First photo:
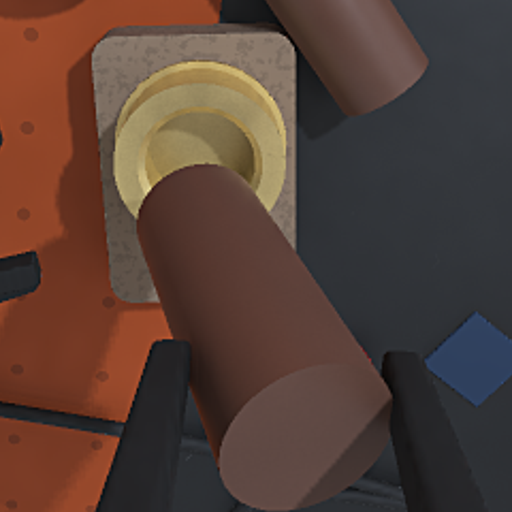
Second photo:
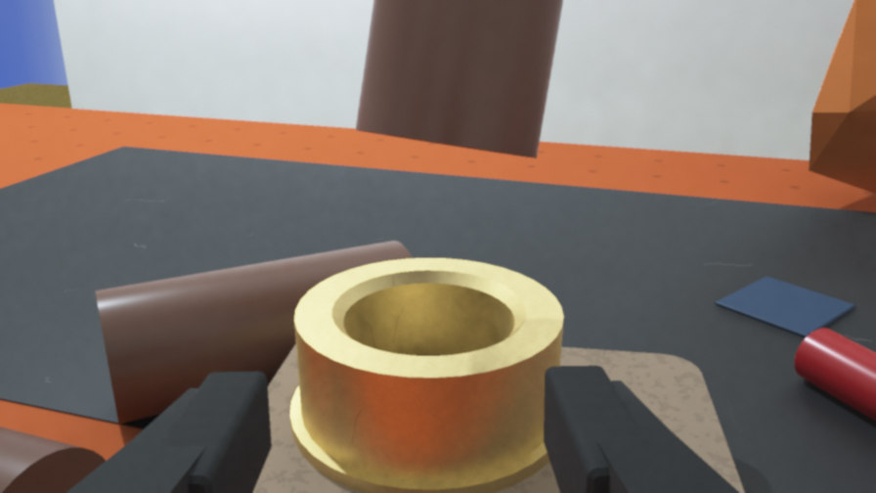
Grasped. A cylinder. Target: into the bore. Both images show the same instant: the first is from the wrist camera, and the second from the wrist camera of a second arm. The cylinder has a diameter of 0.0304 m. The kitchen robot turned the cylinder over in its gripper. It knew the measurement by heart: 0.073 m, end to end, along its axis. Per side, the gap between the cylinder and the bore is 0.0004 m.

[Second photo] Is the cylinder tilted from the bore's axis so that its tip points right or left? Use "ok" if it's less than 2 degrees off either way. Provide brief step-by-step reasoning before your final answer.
Tip at [446, 144]
20 mm back along its center line: [464, 22]
If it were straight, that would be at [447, 19]
The difference has a component of 18.5 px right
At about 6.24 px/mm, that's 18.5 / 6.24 = 3.0 mm
Its rear end leans asin(3.0 / 20) = 9° that way, so its tip points left
Answer: Left
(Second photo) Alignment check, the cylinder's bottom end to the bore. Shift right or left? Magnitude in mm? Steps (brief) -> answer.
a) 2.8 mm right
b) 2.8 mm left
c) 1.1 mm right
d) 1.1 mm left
Tip at [446, 144], bore at [429, 308]
Gap along the axis ≈ 30.5 mm
Pushed straight in, it lands at [444, 309]
Its miss has a component of 15.4 px right
Scale that way ≈ 5.51 px/mm
Offset = 15.4 / 5.51 = 2.8 mm
Answer: b
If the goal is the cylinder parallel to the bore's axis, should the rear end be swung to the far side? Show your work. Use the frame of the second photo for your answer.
If it were straight, the cylinder would be seen about 76° from end-on
It's seen about 91° from end-on
Its rear end leans 91 - 76 = 15° to the far side, so its tip points to the near side
Answer: No
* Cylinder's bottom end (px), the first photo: [198, 220]
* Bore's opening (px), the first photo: [200, 167]
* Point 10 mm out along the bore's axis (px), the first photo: [199, 179]
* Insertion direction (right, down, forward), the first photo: [-0.05, -0.32, 0.95]
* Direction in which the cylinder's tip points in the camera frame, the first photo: [-0.31, -0.40, 0.86]
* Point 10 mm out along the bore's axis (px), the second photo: [429, 257]
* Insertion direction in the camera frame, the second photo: [0.00, 0.93, 0.36]
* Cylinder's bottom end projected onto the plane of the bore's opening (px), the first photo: [200, 176]
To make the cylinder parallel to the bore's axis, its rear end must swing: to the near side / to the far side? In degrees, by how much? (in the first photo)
6 degrees to the near side
